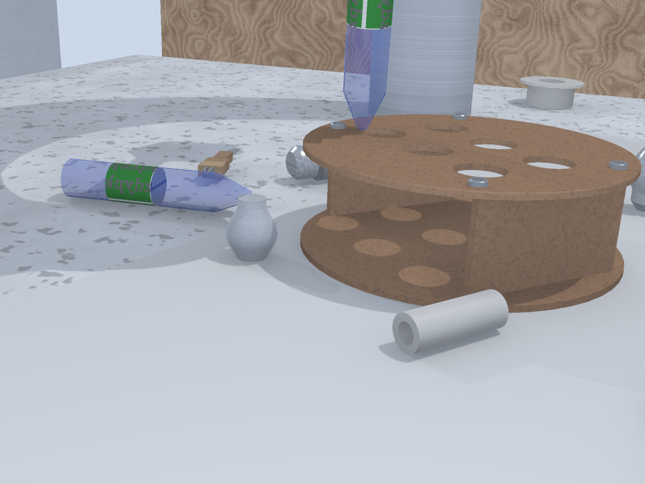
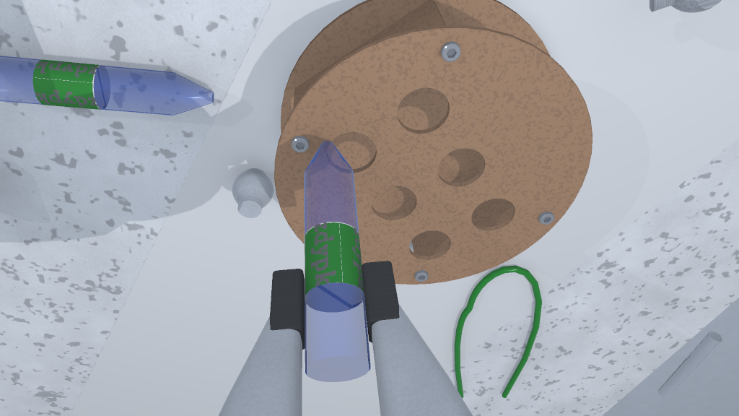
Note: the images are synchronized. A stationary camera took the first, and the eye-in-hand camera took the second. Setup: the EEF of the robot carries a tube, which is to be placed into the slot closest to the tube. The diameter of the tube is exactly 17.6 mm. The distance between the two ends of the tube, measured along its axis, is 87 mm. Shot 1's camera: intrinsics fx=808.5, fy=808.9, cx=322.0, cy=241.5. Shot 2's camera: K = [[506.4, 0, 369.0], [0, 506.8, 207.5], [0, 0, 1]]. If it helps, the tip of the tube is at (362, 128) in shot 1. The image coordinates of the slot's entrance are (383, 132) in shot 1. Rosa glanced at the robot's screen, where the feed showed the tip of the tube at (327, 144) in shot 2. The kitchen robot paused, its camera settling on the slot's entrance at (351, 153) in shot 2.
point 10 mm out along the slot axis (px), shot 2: (352, 168)
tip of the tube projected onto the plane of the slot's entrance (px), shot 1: (361, 129)
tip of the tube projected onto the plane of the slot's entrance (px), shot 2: (327, 144)

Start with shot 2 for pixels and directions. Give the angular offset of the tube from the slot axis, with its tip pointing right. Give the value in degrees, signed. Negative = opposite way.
-1

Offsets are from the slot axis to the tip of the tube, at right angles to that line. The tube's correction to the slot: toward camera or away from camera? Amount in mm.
Away from camera, 4.6 mm.
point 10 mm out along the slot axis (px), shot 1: (384, 108)
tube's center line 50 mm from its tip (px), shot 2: (332, 255)
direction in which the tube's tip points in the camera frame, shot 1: [-0.04, 0.87, 0.49]

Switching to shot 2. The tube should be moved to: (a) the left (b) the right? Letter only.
b

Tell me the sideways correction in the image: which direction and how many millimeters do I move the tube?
Right, 9.1 mm

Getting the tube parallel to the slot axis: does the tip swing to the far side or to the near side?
far side

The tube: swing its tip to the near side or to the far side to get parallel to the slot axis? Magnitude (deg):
far side, 9 degrees
